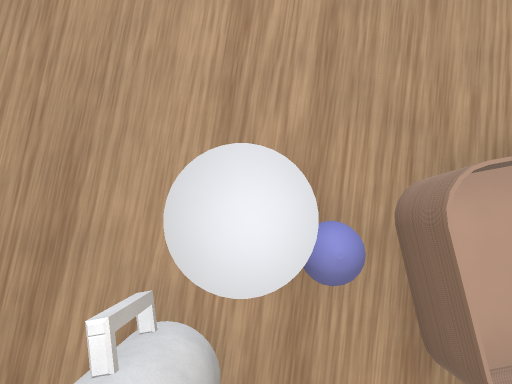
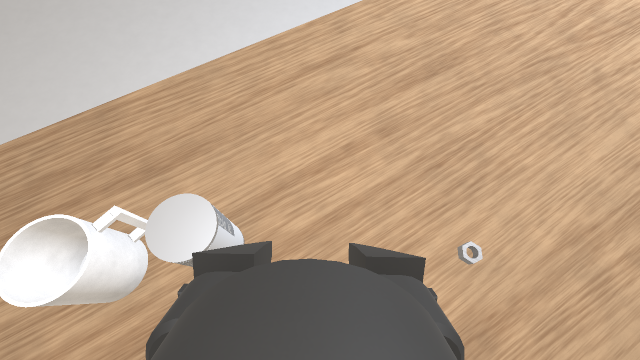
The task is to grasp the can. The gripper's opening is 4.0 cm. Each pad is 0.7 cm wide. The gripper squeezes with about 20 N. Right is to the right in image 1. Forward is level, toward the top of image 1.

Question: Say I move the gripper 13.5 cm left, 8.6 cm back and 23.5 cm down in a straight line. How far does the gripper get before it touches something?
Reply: About 14.1 cm
